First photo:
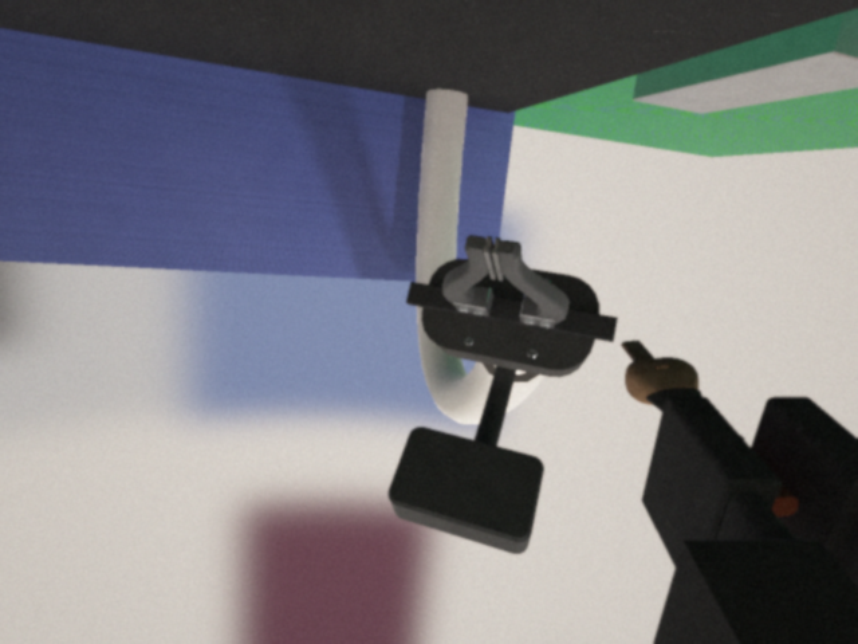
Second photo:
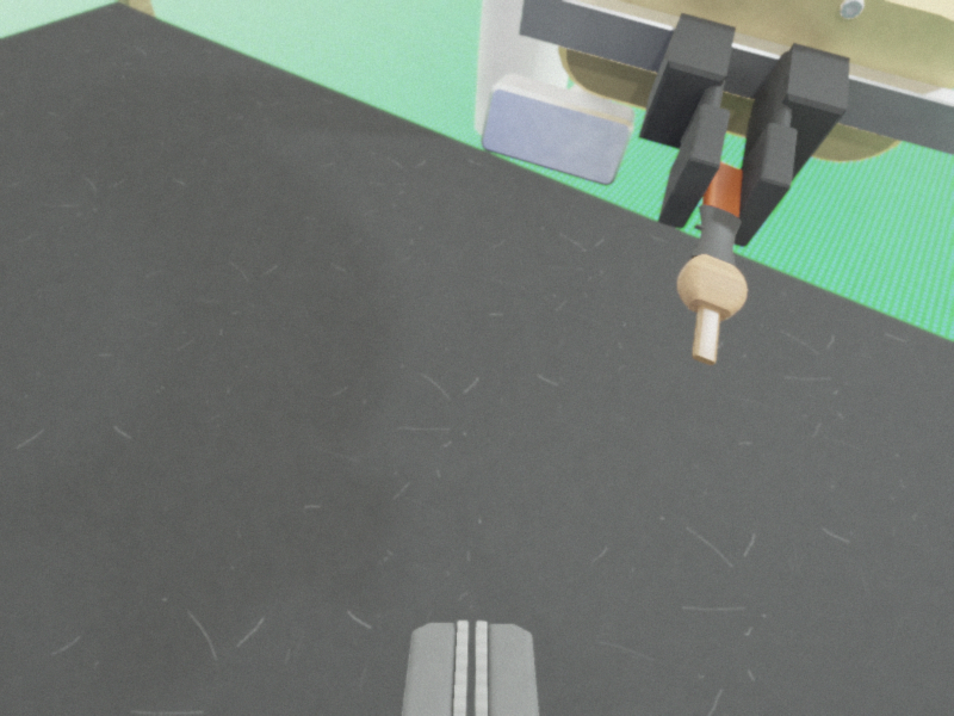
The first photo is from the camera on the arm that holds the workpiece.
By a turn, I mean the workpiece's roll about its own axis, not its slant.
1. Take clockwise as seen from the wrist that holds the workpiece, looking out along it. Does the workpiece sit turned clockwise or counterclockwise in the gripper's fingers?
counterclockwise
